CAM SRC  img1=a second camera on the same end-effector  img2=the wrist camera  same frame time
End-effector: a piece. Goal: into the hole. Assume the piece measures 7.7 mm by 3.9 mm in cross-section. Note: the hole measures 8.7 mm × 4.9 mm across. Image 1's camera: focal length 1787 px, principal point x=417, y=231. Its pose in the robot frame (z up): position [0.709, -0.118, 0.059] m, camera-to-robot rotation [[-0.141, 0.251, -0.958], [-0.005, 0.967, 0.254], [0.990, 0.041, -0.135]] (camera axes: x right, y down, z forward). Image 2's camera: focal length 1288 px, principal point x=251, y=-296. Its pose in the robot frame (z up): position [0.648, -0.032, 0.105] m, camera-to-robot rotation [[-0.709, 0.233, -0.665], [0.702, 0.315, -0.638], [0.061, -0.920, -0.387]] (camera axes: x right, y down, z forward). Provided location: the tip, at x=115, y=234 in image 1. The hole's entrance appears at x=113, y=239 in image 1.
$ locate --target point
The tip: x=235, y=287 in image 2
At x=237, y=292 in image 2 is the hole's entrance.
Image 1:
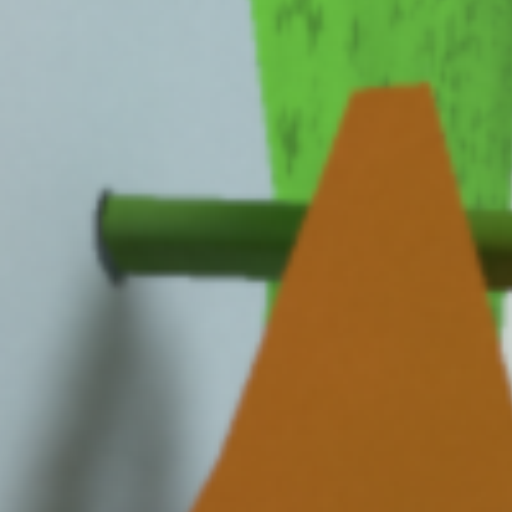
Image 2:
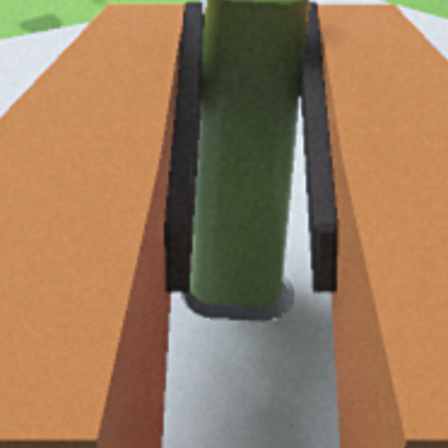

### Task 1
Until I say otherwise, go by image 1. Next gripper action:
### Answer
It's lined up and straight, so slide it straight in.
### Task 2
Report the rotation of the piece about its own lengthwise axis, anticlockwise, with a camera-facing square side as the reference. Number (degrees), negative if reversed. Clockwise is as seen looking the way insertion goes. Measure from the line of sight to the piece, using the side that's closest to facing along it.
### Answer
-29
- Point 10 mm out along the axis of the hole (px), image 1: x=250, y=245
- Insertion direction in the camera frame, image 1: [-0.99, -0.04, 0.13]
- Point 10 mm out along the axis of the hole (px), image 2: x=244, y=198
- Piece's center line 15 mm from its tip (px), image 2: x=246, y=143
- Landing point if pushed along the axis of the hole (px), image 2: x=235, y=288
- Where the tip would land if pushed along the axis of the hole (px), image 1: x=113, y=234
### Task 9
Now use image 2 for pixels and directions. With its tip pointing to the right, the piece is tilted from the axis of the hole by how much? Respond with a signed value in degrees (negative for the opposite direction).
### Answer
0
